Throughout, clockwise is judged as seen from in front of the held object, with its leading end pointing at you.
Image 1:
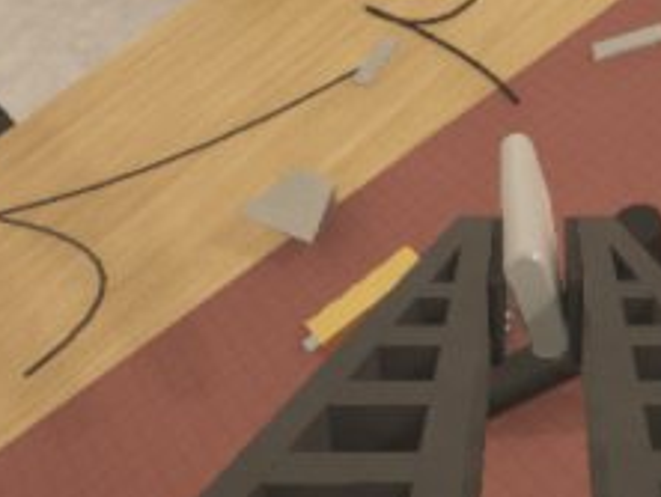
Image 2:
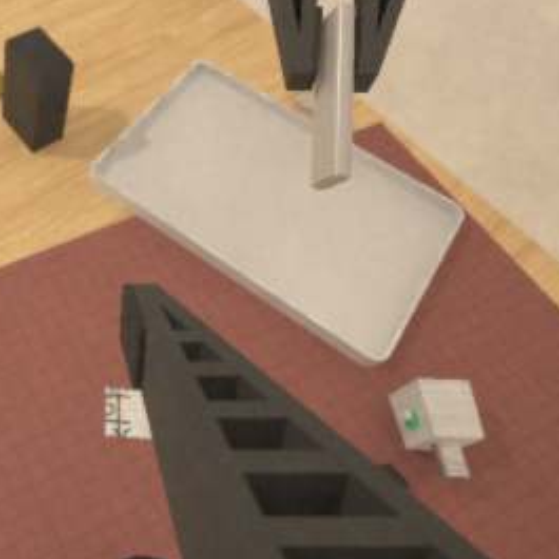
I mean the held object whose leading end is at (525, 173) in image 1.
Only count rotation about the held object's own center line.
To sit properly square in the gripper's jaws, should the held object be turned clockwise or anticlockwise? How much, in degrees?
anticlockwise, 17 deg

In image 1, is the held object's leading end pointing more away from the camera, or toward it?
away

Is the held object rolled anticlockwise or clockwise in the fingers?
clockwise
